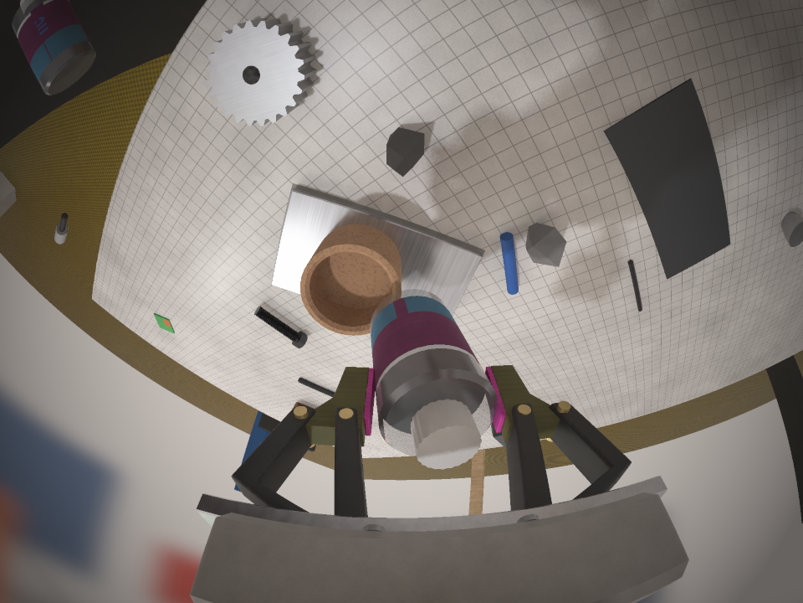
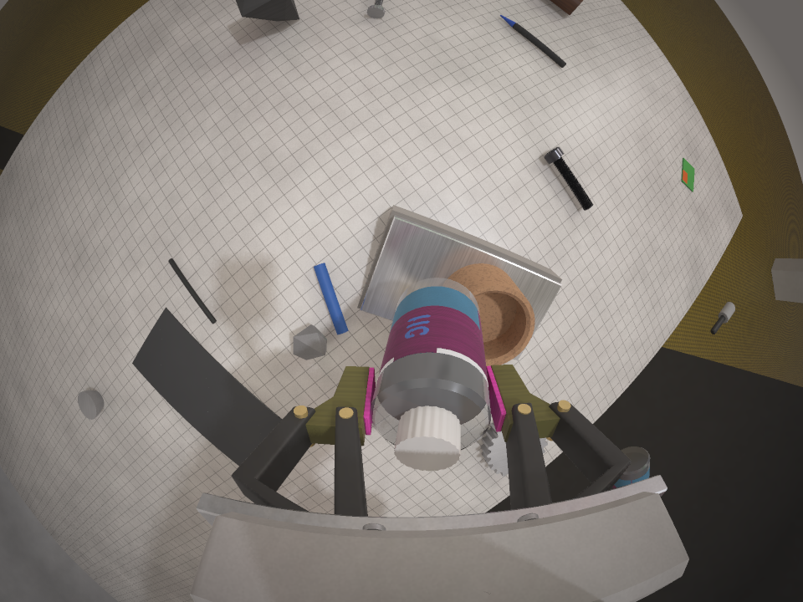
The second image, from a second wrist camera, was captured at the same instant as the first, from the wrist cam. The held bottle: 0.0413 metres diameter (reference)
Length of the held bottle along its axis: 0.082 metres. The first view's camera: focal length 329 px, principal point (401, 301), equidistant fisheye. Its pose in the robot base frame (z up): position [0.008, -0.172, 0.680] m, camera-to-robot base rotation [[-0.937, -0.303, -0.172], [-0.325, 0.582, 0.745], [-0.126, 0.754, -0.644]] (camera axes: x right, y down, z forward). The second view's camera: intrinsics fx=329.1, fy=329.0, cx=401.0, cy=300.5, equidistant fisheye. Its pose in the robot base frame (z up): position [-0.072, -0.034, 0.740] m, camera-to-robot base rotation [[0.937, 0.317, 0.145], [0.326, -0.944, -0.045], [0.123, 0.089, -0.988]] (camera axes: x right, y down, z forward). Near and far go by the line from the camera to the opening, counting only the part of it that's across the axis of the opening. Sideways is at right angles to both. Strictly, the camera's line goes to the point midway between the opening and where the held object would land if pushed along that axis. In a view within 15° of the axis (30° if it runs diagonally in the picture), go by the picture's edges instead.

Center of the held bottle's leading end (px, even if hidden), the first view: (410, 325)
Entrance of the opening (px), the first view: (349, 293)
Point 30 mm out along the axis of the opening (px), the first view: (340, 325)
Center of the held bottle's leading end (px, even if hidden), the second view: (437, 312)
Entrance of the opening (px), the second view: (490, 329)
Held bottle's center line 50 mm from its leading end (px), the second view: (432, 384)
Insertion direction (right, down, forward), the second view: [0.01, -0.43, 0.90]
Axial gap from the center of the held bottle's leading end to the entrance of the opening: 7.5 mm
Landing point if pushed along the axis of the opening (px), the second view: (436, 306)
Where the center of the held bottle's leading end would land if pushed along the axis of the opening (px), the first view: (410, 317)

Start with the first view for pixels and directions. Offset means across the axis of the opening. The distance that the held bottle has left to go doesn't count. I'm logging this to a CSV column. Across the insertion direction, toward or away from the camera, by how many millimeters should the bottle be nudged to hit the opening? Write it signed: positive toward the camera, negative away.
10.8

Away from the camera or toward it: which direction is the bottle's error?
Away from the camera.

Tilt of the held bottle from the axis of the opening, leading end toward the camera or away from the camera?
Away

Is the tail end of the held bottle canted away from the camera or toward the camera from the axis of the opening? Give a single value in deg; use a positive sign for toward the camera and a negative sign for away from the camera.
6

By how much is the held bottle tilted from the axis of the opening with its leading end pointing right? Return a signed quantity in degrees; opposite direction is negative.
-6

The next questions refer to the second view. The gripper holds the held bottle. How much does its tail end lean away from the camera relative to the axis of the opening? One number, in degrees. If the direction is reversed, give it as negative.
3

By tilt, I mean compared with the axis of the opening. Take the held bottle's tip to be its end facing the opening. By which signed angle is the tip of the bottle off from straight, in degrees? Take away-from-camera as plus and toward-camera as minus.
-3°
